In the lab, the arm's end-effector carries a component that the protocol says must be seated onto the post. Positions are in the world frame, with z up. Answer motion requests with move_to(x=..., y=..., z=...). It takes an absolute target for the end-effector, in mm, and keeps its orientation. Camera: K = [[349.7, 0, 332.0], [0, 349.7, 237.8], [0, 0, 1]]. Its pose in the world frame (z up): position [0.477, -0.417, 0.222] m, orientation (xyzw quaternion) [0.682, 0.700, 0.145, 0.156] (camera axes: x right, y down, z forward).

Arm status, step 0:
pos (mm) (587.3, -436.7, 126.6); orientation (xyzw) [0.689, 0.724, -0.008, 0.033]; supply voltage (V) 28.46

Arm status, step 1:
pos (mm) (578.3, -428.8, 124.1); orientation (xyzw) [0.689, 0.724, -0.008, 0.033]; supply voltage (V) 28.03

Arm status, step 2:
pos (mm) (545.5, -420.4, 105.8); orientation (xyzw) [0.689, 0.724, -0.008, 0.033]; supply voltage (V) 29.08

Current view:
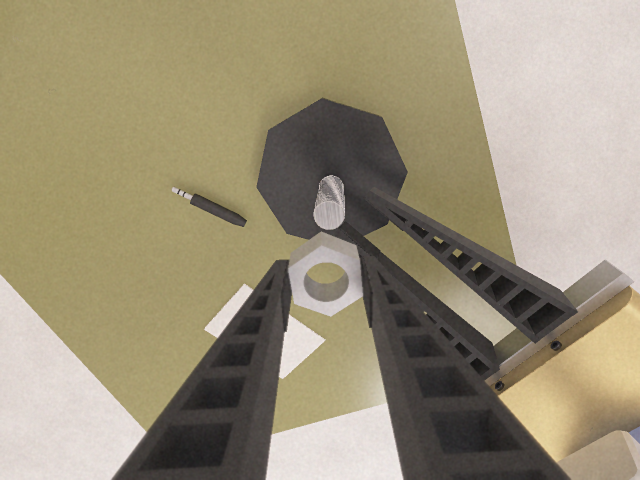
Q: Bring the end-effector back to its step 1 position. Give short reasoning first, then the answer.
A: Now at (545.5, -420.4, 105.8)
Move by (32.8, -8.4, 18.3)
x: 545.5 + 32.8 = 578.3
y: -420.4 - 8.4 = -428.8
z: 105.8 + 18.3 = 124.1
=> move_to(x=578.3, y=-428.8, z=124.1)
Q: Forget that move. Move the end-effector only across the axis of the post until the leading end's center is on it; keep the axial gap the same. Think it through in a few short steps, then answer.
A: Now at (545.5, -420.4, 105.8)
Move by (-5.4, 0.0, 0.0)
x: 545.5 - 5.4 = 540.1
y: -420.4 + 0.0 = -420.4
z: 105.8 + 0.0 = 105.8
=> move_to(x=540.1, y=-420.4, z=105.8)
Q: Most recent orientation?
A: [0.689, 0.724, -0.008, 0.033]
